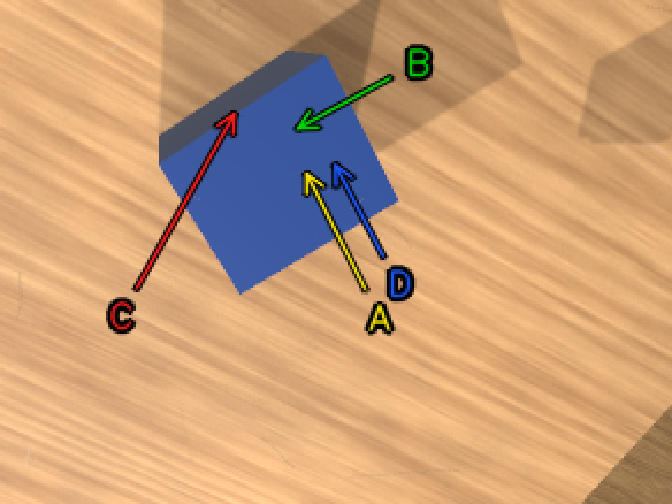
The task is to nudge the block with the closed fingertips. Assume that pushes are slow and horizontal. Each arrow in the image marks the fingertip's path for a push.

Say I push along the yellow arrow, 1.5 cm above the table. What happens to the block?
It slides, and turns counterclockwise by about 15° (seen from above).
